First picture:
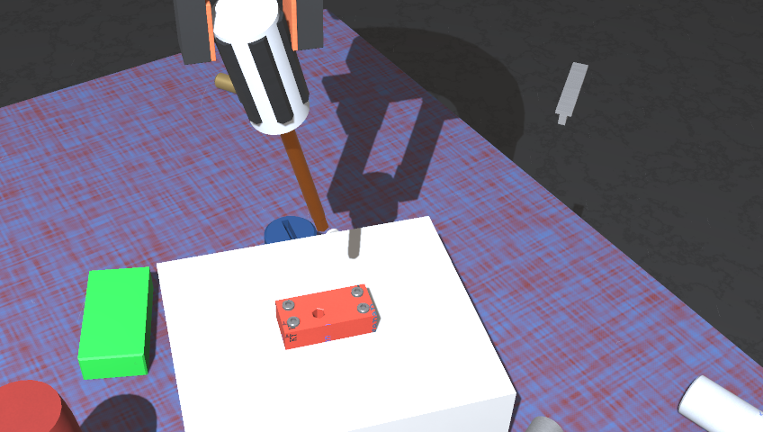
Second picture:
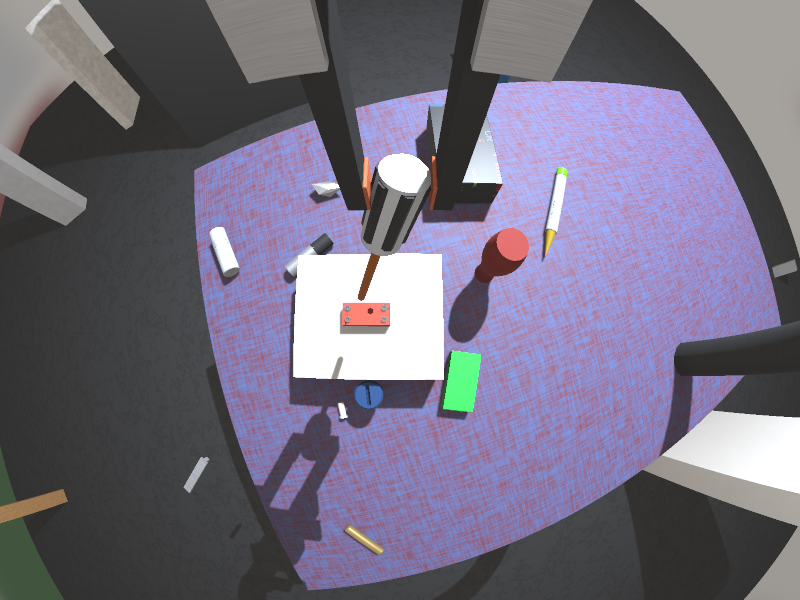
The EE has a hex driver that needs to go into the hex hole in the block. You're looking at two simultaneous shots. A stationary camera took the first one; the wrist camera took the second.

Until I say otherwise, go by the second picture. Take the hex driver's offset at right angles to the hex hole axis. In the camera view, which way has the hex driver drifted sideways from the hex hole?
To the left
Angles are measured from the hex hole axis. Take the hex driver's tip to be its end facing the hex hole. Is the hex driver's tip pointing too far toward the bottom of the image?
Yes
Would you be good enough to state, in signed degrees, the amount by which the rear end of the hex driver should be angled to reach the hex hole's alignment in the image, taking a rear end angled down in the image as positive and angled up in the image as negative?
+13°
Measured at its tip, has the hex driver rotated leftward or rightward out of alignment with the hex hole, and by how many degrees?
Leftward, 14°
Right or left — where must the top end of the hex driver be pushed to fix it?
It must be pushed to the left.
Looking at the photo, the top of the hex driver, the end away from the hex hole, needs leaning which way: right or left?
left
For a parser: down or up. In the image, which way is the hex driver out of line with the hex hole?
up
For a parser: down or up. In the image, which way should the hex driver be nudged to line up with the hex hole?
down
